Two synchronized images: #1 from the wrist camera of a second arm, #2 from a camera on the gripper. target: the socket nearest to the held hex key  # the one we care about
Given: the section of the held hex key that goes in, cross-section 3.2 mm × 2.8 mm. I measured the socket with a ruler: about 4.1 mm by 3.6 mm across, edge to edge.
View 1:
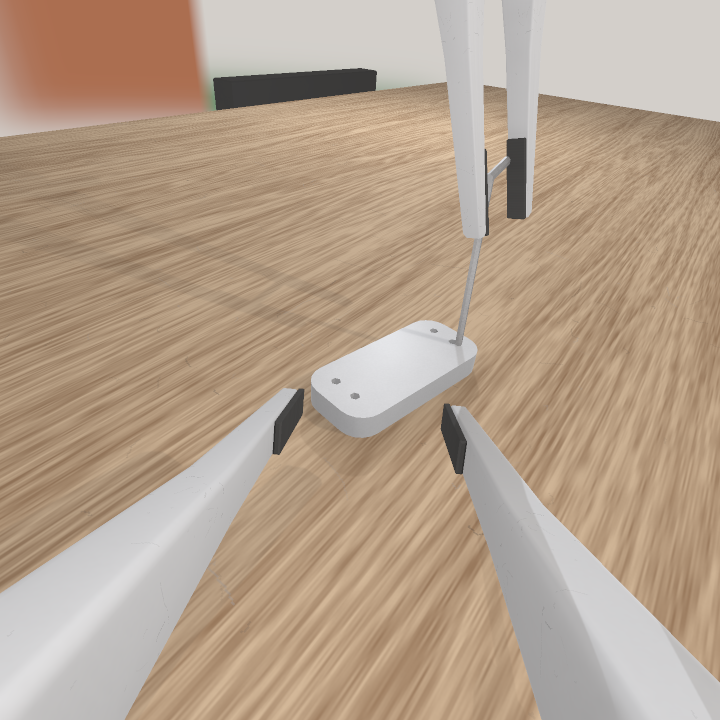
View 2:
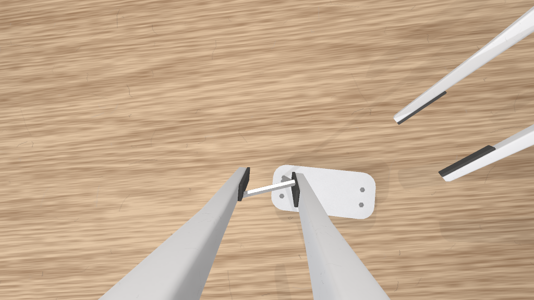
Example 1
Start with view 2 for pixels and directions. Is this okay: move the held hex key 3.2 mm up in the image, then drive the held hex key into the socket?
No. That move goes the wrong way. Tilt the held hex key's rear end 3° left, pivoting on its leading end. Roll it 19° clockwise, as seen from its rear end. Move the held hex key 3.2 mm down in the image. Then push it straight in.
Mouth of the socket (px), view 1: [452, 341]
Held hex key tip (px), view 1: [458, 344]
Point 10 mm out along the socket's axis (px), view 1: [456, 323]
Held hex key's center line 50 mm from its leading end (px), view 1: [477, 243]
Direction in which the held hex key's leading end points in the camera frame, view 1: [-0.03, 0.78, 0.63]
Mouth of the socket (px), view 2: [283, 181]
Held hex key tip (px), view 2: [283, 177]
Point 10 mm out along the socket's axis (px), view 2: [283, 182]
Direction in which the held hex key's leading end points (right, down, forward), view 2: [0.02, 0.08, 1.00]
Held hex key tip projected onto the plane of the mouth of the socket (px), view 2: [283, 177]
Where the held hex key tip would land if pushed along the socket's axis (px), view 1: [458, 344]
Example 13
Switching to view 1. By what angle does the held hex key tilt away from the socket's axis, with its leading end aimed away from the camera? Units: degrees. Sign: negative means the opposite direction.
3
